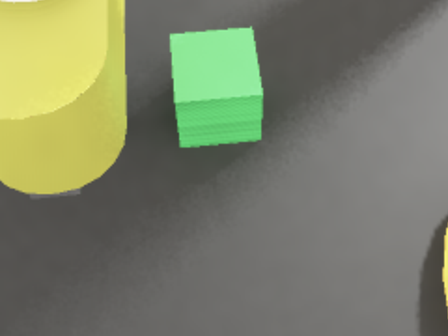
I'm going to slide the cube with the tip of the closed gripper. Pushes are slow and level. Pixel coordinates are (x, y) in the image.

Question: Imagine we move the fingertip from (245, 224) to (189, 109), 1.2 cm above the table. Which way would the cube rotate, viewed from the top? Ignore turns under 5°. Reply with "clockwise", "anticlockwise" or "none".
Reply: clockwise

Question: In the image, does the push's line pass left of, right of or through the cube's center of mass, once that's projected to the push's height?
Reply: Left of it

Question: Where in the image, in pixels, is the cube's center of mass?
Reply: (216, 88)

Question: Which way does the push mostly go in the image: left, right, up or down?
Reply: up
